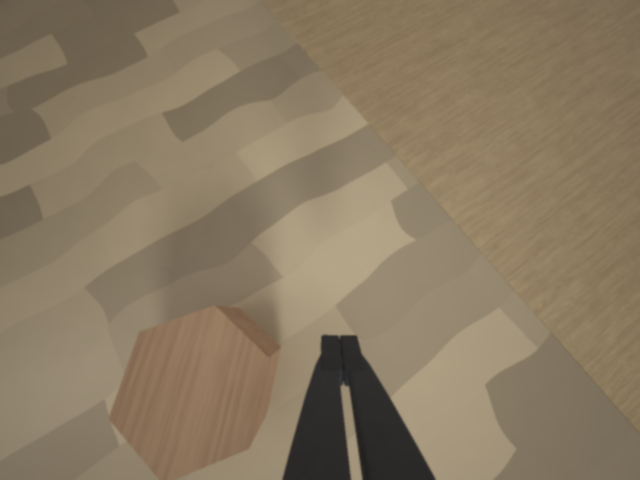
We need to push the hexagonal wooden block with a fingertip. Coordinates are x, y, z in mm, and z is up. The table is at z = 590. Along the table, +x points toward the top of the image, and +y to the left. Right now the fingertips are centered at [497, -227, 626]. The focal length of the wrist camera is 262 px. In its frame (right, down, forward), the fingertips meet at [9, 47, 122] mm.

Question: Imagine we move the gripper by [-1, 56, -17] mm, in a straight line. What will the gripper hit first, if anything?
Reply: The hexagonal wooden block
